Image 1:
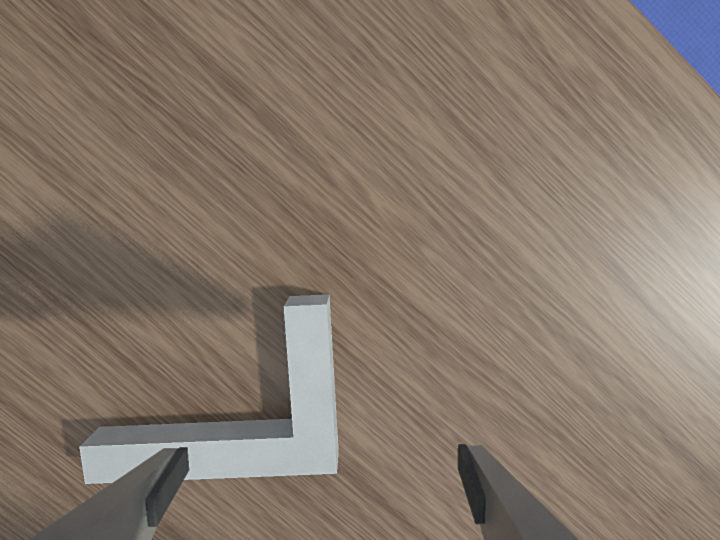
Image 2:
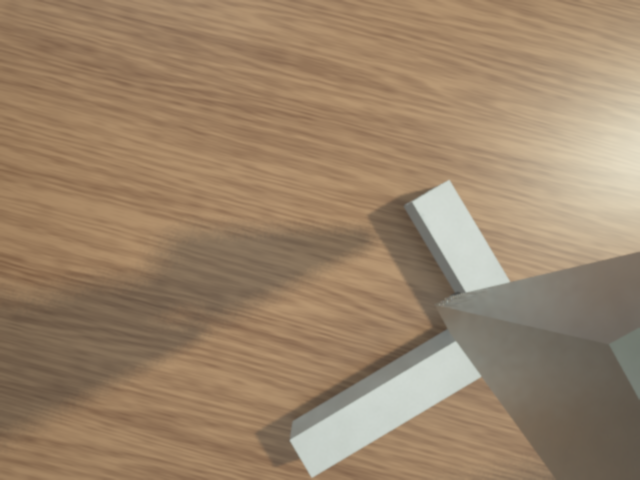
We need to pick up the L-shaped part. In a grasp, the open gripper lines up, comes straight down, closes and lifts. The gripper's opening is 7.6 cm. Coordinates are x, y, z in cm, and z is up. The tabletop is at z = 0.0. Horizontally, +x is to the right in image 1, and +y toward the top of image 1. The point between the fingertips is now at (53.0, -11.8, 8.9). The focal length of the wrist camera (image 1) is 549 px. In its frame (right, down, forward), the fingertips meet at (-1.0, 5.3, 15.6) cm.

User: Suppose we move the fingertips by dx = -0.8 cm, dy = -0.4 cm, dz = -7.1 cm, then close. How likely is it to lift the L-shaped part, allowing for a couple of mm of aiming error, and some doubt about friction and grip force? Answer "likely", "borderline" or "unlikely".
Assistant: borderline

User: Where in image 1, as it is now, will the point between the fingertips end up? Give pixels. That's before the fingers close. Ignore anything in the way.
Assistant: (314, 376)

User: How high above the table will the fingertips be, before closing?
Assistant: 1.8 cm

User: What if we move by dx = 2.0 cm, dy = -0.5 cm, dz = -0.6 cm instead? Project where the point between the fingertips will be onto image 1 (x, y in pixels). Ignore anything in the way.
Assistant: (393, 460)

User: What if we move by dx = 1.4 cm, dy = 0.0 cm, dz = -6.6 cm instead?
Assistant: (369, 372)

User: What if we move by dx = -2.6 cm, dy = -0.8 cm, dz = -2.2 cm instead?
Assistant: (249, 443)

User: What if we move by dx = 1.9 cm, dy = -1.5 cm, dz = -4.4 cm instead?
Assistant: (383, 433)

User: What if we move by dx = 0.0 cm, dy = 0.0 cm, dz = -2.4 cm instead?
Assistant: (328, 419)

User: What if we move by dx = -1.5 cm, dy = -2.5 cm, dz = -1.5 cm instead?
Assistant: (281, 505)
